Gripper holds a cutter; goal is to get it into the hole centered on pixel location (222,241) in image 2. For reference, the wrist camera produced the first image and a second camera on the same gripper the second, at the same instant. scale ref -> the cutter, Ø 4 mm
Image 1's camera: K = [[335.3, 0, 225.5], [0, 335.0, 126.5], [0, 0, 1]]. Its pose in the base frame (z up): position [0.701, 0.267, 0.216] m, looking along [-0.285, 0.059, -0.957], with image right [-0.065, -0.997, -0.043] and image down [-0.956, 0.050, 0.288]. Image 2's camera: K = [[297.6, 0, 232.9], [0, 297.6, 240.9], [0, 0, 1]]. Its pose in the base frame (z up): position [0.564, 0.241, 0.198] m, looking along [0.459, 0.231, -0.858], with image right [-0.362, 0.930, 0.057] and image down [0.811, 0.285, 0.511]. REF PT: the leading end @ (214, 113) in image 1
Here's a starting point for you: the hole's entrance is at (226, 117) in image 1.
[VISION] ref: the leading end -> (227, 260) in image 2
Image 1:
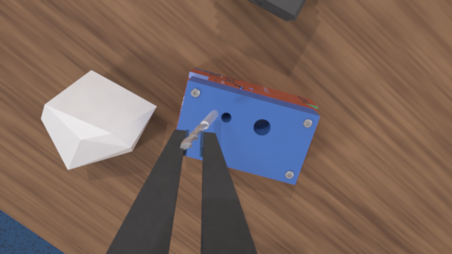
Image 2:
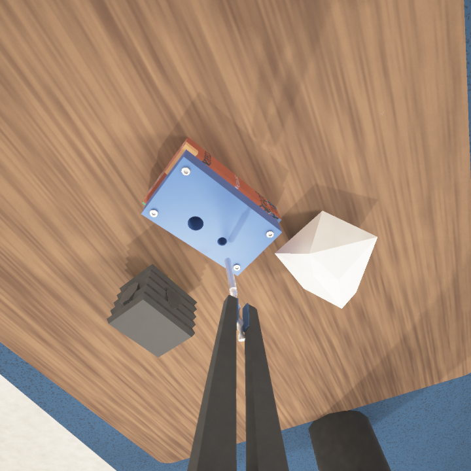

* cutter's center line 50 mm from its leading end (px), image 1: (190, 140)
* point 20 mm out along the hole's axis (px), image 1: (224, 128)
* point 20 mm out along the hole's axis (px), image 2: (223, 259)
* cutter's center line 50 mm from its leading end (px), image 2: (240, 326)
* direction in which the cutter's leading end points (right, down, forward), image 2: [-0.14, -0.58, 0.80]
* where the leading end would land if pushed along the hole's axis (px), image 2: (226, 250)
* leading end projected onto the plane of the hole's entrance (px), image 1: (216, 108)
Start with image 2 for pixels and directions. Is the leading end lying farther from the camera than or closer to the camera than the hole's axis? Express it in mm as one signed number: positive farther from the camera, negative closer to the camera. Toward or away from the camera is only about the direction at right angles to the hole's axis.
7.0
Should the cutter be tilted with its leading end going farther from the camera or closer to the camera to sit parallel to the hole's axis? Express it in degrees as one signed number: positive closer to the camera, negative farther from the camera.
-5
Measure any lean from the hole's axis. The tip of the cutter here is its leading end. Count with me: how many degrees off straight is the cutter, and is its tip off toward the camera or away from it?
5 degrees, toward the camera.
